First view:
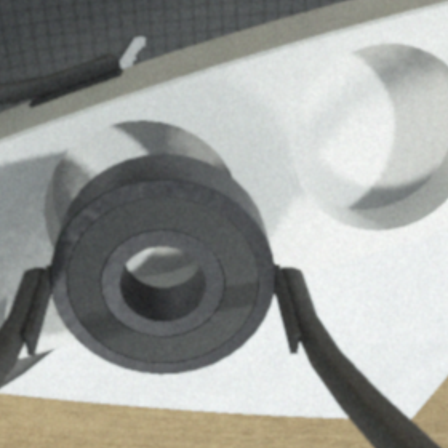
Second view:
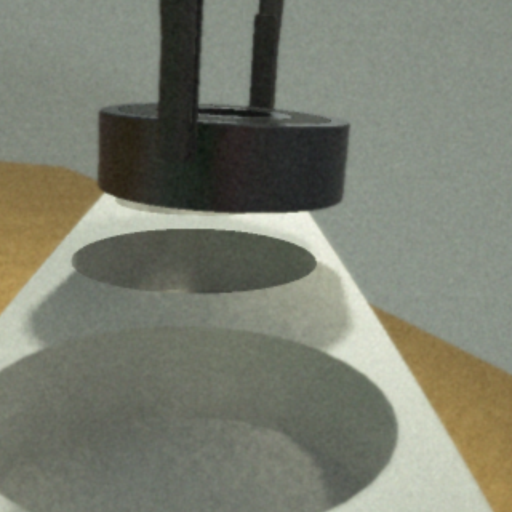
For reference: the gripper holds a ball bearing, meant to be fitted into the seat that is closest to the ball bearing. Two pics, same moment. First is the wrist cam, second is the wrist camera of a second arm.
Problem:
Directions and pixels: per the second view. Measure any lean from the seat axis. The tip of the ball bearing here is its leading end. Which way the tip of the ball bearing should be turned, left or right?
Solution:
It should be turned to the right.
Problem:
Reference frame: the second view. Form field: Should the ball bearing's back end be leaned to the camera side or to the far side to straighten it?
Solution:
The back end should be leaned 2° to the far side.
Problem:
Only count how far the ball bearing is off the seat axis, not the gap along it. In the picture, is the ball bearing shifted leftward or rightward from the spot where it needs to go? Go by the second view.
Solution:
It's shifted rightward.
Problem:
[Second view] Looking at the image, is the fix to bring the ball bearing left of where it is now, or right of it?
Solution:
The fix is to bring it left.
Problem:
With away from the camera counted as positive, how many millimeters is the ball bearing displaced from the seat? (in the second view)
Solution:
3 mm
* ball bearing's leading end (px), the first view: x=163, y=252
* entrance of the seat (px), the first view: x=142, y=216
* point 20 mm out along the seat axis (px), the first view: x=140, y=254
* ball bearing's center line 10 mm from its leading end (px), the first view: x=162, y=276
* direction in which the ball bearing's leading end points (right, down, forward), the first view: [-0.01, -0.47, 0.88]
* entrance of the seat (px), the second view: x=194, y=255
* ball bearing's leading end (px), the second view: x=220, y=185
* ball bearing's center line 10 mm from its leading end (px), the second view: x=223, y=131
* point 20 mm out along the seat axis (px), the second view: x=195, y=146
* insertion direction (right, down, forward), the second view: [-0.02, 0.92, 0.39]
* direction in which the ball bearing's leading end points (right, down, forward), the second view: [-0.05, 0.91, 0.42]
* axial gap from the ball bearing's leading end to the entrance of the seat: 12 mm
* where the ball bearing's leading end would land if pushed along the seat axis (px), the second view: x=219, y=251
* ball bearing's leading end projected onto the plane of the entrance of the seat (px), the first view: x=162, y=229
